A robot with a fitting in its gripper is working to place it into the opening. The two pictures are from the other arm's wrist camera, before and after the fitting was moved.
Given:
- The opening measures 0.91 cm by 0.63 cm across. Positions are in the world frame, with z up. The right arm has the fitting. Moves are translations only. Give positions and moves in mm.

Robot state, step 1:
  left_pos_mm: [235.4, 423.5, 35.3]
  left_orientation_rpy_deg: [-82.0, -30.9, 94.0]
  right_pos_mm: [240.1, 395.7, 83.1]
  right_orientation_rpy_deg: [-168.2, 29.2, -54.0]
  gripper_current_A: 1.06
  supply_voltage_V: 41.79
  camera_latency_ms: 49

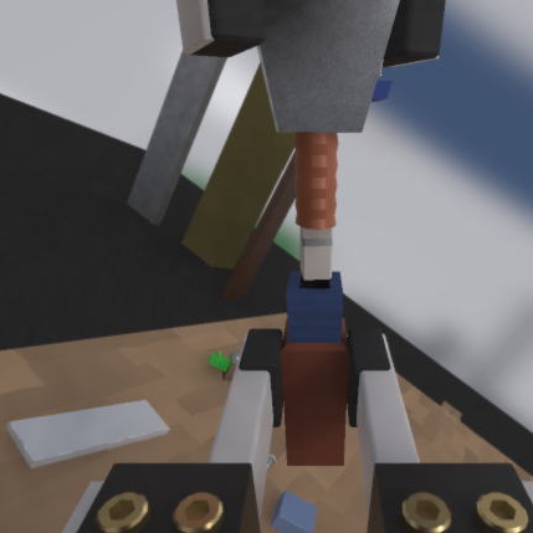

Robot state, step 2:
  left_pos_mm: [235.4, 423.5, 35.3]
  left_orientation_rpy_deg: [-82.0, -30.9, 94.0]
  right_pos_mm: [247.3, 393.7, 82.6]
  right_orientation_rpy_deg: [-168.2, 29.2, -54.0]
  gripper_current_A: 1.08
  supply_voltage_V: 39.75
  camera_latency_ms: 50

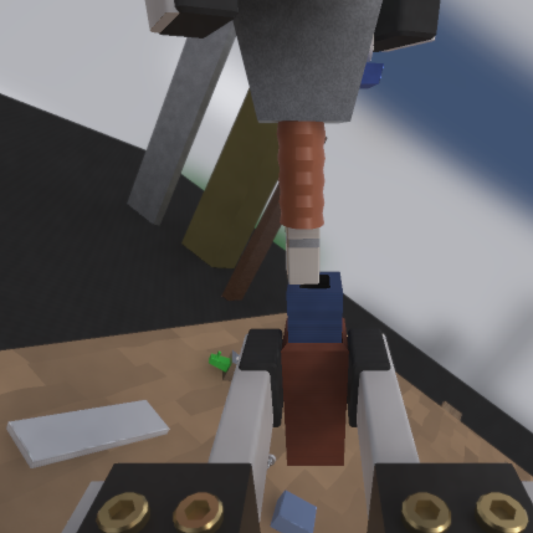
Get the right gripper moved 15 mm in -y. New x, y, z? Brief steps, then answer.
Now at [247.3, 393.7, 82.6]
Move by [0.0, -15.0, 0.0]
x: 247.3 + 0.0 = 247.3
y: 393.7 - 15.0 = 378.7
z: 82.6 + 0.0 = 82.6
So: [247.3, 378.7, 82.6]
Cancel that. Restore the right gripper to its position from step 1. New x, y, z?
[240.1, 395.7, 83.1]
